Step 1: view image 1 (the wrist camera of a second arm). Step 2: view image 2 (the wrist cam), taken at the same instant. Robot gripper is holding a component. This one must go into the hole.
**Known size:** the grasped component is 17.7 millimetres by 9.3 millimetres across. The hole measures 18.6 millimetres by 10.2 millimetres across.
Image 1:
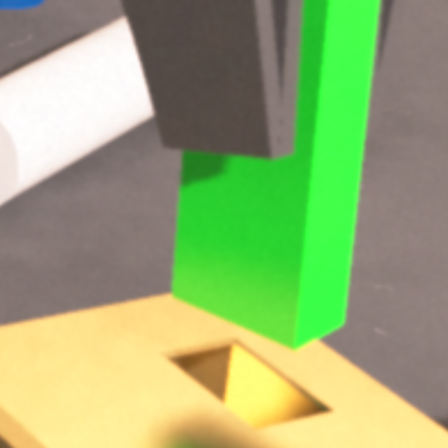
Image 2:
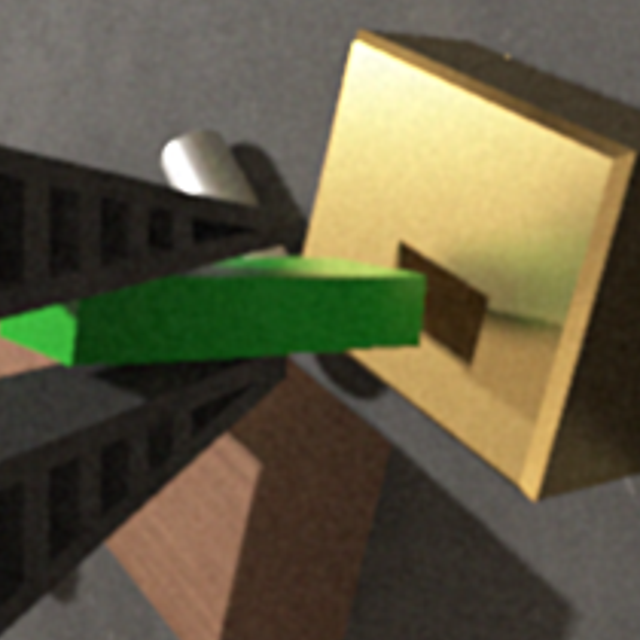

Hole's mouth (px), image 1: (245, 381)
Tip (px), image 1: (256, 310)
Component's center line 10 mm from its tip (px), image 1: (263, 233)
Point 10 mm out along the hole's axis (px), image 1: (256, 306)
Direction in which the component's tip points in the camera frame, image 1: [-0.02, 0.90, 0.43]
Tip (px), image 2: (378, 300)
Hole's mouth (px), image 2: (433, 303)
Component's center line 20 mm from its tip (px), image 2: (262, 302)
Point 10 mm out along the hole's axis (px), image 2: (380, 308)
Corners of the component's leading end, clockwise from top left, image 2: (339, 258), (426, 275), (420, 347), (333, 323)
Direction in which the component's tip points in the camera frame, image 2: [0.75, 0.13, 0.65]
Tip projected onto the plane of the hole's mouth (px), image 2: (430, 296)
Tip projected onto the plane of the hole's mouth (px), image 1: (245, 386)
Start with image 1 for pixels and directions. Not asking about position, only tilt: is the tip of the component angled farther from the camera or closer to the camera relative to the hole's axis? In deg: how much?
2° farther
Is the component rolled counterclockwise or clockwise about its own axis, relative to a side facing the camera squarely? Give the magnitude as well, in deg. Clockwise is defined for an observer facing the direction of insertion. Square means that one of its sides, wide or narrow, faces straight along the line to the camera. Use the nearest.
35° clockwise
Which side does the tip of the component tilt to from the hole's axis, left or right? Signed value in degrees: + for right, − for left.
+3
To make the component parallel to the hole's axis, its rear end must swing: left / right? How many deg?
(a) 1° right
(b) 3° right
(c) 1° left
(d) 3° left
b
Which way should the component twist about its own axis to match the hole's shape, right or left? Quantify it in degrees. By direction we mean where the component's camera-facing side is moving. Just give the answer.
17° left
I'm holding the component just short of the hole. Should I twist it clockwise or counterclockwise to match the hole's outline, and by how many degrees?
Clockwise, 17 degrees.
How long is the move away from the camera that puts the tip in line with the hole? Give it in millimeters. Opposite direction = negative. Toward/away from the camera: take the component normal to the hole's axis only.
+1.1
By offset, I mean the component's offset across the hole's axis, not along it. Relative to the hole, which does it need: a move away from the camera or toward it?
away
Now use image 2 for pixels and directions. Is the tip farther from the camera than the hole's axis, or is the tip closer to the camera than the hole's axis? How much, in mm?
0.5 mm farther
